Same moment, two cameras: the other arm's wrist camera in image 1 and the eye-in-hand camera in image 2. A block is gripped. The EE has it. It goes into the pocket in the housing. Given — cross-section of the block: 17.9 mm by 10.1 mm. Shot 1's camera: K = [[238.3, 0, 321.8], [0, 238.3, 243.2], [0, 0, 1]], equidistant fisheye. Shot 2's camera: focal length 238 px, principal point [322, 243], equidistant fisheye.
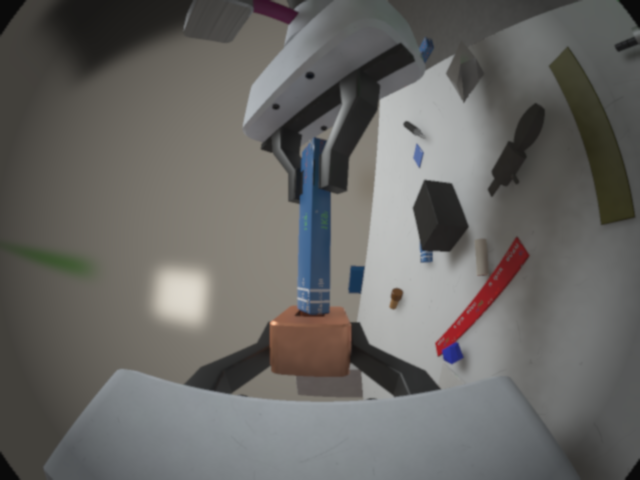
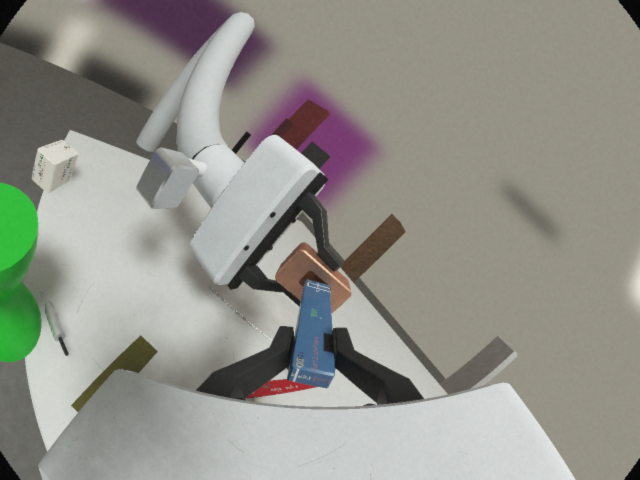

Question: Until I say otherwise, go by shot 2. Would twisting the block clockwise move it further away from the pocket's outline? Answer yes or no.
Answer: No

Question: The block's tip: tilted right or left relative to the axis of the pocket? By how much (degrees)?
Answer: 0°

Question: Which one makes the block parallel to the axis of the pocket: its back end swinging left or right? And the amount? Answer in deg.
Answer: 0°

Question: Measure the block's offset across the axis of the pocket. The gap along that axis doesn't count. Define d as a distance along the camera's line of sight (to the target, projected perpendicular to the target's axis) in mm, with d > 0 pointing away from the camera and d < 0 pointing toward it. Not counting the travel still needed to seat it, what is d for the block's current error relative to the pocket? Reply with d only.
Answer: 1.8

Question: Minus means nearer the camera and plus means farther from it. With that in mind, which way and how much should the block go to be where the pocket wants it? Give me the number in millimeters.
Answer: -1.8 mm

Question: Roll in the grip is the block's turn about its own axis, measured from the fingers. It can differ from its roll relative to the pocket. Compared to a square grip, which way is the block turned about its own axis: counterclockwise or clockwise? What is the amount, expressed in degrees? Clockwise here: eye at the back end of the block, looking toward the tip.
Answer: Clockwise, 16°

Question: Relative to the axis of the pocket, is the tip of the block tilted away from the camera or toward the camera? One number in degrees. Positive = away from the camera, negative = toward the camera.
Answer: 0
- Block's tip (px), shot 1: [312, 312]
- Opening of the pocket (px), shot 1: [310, 312]
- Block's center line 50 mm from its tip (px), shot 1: [314, 210]
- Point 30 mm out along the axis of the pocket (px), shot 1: [311, 250]
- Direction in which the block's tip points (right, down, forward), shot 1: [-0.01, 0.99, -0.13]
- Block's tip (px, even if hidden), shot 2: [316, 287]
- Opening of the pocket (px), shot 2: [314, 285]
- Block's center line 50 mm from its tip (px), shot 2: [313, 327]
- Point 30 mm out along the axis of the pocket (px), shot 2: [313, 306]
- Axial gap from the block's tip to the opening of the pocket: 0.2 mm
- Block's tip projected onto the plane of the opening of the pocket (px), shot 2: [316, 287]
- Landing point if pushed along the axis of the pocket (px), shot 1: [312, 312]

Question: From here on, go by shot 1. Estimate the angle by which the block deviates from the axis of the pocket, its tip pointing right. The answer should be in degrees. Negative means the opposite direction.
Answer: 0
